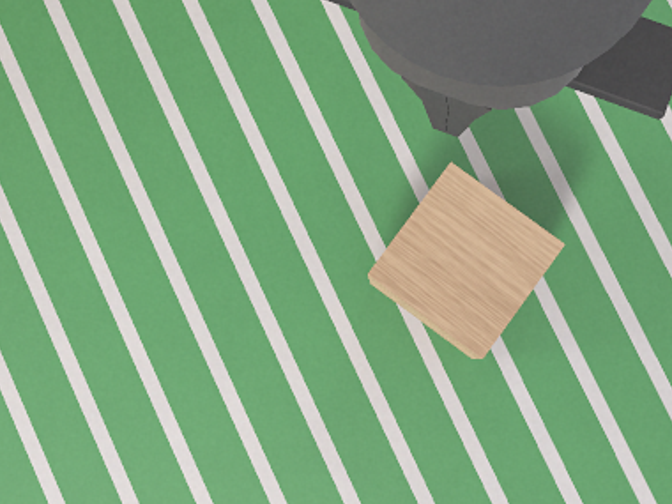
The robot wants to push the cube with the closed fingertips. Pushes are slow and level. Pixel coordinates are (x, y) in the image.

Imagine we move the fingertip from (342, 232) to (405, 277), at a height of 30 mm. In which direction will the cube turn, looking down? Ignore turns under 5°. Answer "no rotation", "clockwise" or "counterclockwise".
counterclockwise
